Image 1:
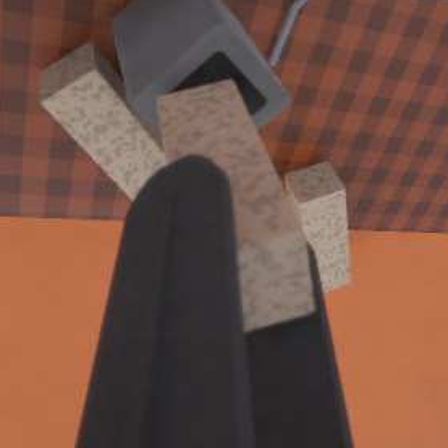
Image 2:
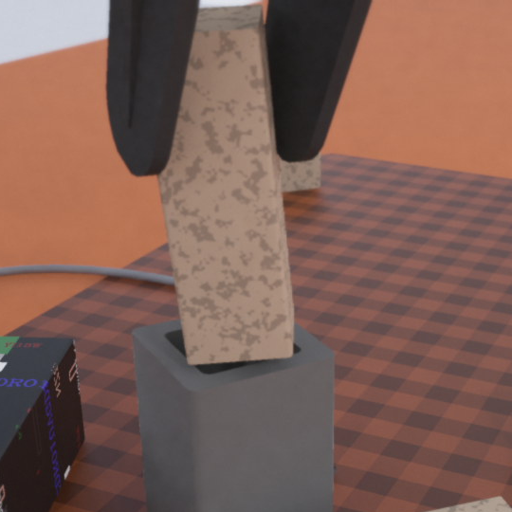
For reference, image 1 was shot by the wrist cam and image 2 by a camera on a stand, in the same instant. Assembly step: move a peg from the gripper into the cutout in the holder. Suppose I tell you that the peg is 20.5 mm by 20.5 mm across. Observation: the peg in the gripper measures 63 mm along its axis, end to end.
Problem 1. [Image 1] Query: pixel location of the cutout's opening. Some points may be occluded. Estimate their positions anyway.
(214, 103)

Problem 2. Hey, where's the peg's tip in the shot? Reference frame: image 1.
(202, 123)

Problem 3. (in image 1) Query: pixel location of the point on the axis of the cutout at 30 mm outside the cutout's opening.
(244, 168)

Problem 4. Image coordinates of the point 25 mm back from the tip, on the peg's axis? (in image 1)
(218, 173)

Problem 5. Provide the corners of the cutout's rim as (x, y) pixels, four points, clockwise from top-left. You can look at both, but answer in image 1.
(155, 104), (219, 47), (269, 102), (209, 152)

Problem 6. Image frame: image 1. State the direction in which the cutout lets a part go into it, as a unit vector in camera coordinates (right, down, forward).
[-0.29, -0.62, 0.73]

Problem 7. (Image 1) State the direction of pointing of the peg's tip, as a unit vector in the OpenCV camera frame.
[-0.23, -0.57, 0.79]

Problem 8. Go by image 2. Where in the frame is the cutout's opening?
(231, 342)

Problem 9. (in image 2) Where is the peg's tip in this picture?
(242, 335)

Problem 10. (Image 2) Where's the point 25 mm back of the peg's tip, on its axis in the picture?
(227, 221)

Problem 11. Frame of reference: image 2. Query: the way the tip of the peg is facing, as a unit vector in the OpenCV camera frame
[0.04, 0.87, 0.49]

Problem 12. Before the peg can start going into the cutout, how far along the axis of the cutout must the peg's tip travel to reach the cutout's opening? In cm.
0.36 cm

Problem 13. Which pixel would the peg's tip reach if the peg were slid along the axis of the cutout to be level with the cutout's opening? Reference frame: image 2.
(243, 351)

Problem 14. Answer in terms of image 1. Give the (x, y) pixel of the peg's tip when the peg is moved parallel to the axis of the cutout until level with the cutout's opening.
(199, 116)

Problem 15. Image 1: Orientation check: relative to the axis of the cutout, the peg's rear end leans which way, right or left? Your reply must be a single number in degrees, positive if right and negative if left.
-2.3

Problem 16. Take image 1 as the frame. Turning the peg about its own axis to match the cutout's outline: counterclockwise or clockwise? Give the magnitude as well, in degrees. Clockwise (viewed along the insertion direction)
29.5° counterclockwise

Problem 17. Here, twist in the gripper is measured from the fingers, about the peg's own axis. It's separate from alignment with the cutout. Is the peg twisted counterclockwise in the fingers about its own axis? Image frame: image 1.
No

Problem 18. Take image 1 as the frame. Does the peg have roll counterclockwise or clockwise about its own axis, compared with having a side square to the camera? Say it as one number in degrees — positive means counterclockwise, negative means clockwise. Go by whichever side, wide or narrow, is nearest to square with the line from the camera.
-3.3

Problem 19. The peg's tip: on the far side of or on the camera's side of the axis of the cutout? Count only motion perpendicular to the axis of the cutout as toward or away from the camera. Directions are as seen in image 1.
Far side

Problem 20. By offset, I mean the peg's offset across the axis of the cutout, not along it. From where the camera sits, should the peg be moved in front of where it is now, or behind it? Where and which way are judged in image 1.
in front

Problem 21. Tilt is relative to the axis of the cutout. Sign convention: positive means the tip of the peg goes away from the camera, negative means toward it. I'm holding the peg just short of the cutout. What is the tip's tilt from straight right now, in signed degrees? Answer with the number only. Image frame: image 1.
5.3

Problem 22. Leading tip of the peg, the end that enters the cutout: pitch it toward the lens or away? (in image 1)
Toward the lens
